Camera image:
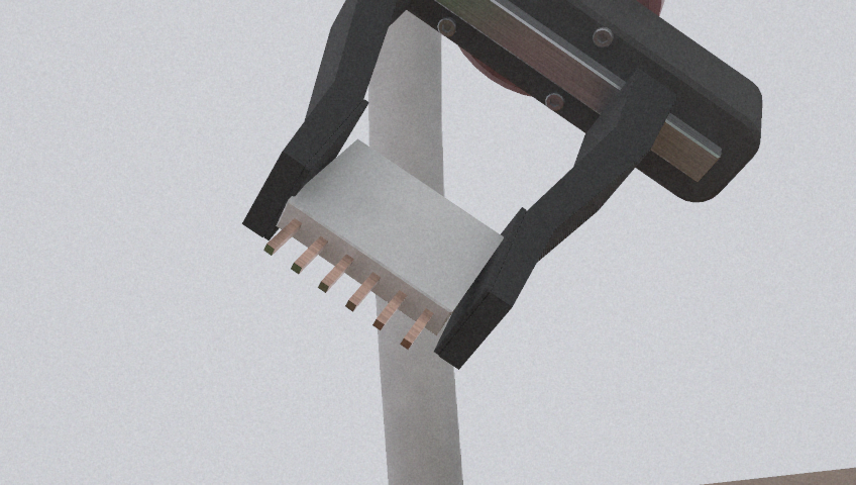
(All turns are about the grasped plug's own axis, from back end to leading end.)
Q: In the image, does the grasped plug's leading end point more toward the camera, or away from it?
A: Toward
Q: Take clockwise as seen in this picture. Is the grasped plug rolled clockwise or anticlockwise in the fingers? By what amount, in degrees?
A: Anticlockwise, 4°
